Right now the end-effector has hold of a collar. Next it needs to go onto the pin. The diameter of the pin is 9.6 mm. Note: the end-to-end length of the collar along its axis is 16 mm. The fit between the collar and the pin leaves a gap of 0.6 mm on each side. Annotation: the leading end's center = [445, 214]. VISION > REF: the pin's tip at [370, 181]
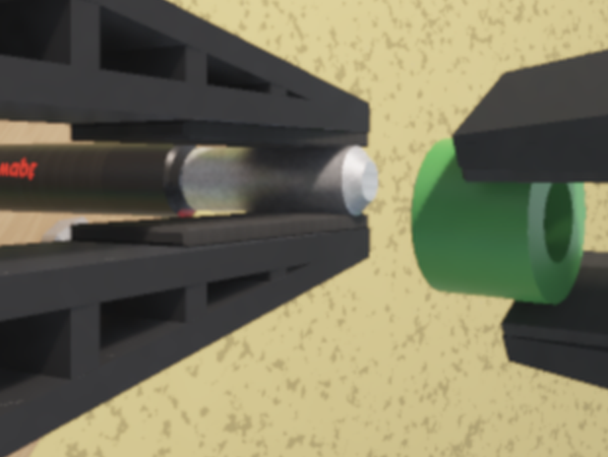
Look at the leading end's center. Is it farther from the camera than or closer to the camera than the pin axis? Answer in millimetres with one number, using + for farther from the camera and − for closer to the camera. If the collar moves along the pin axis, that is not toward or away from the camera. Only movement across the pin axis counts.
3
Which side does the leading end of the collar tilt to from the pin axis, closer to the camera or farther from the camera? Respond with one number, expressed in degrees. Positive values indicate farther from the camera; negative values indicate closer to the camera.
7
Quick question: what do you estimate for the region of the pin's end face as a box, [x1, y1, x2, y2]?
[361, 160, 378, 201]
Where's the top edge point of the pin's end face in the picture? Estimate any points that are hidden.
[370, 160]
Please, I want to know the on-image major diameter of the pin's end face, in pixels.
40 px
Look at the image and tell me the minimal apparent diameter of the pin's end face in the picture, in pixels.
16 px
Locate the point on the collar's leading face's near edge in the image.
[409, 215]
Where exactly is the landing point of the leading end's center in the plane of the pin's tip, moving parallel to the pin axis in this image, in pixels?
[376, 213]
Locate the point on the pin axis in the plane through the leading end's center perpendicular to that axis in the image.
[440, 181]
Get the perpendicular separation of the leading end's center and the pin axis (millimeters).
5 mm
